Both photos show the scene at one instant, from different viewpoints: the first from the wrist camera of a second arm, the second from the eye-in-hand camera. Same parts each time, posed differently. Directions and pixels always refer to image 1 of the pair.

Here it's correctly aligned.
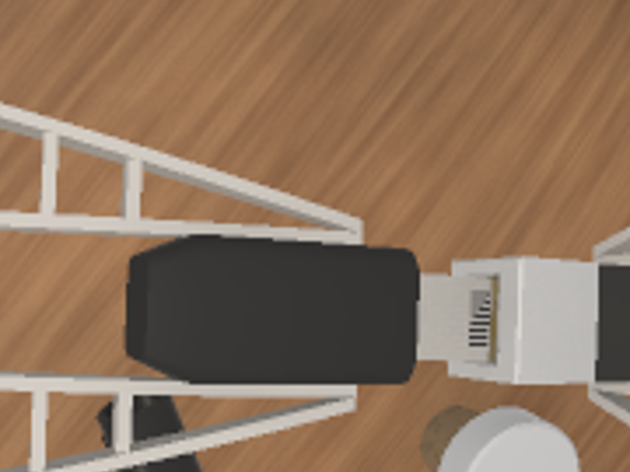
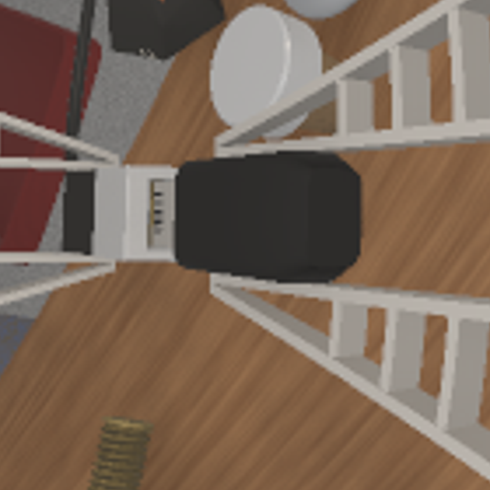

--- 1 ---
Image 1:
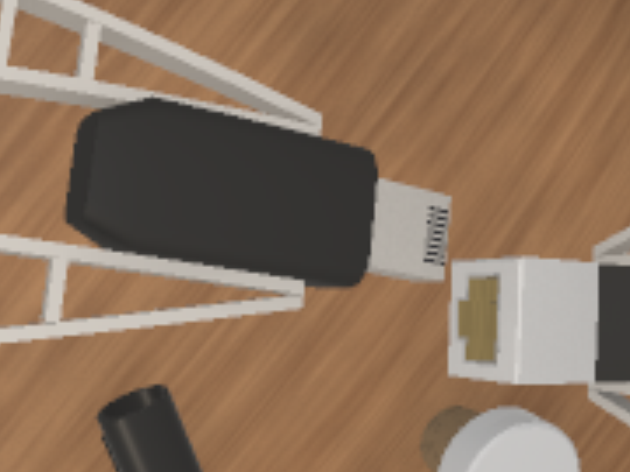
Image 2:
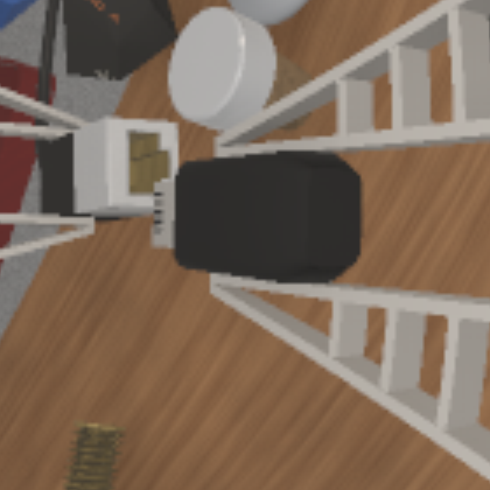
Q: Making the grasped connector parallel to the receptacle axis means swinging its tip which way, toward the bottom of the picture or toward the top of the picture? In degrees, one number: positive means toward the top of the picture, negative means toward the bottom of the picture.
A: 5.7
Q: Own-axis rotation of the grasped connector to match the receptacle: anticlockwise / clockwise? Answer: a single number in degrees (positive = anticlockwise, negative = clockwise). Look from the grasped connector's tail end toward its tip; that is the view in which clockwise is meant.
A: 0.0
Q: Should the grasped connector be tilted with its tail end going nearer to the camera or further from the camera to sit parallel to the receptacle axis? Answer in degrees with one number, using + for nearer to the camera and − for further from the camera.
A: -3.6
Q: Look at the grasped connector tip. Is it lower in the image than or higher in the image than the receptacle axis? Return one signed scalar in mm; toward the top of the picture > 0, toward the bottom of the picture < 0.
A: 10.7
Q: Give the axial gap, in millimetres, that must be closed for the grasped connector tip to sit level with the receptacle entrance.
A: 9.4 mm
